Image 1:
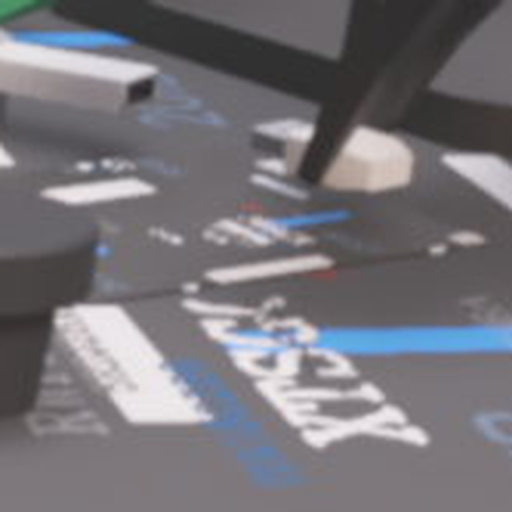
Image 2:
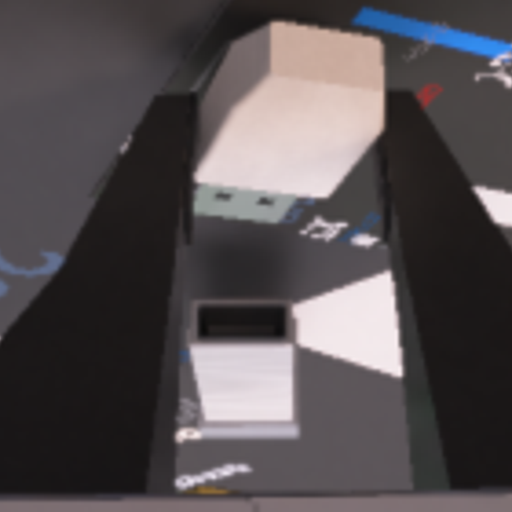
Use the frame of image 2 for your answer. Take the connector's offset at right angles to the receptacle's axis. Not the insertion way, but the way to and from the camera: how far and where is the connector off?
3.9 mm too far from the camera
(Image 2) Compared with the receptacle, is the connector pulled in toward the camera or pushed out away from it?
Pushed out
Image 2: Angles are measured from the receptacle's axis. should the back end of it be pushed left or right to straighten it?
left
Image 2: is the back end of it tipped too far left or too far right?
right
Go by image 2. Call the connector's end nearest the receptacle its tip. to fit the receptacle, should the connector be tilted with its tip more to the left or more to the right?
right
